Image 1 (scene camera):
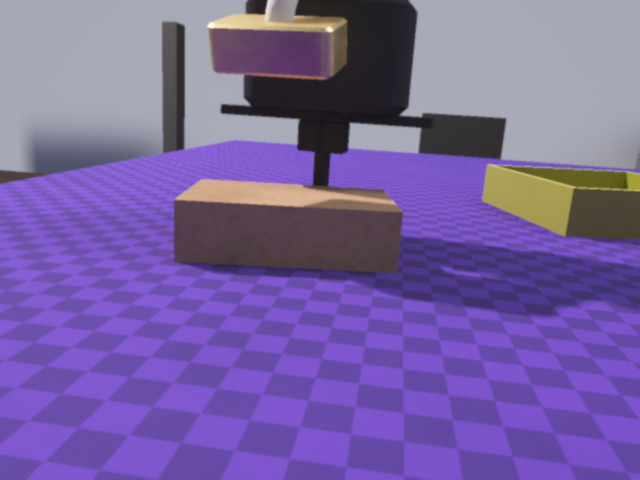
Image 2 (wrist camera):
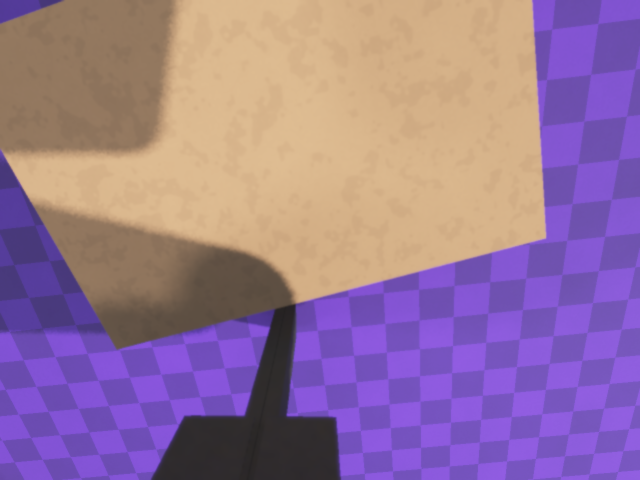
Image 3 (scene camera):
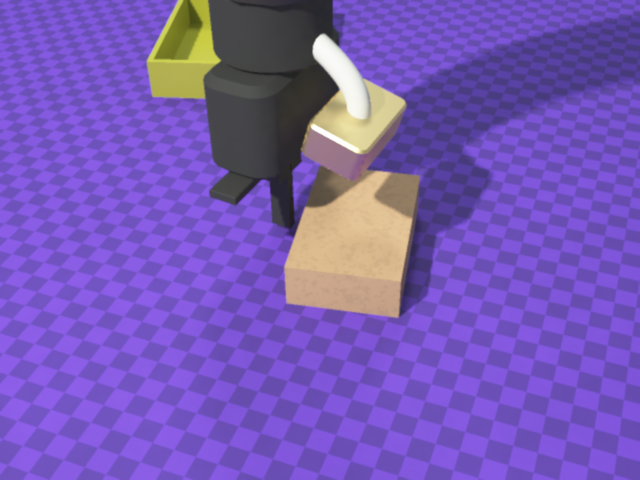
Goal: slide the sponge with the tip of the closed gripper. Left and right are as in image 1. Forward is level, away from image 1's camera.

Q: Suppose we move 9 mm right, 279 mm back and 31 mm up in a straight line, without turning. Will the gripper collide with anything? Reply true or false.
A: true
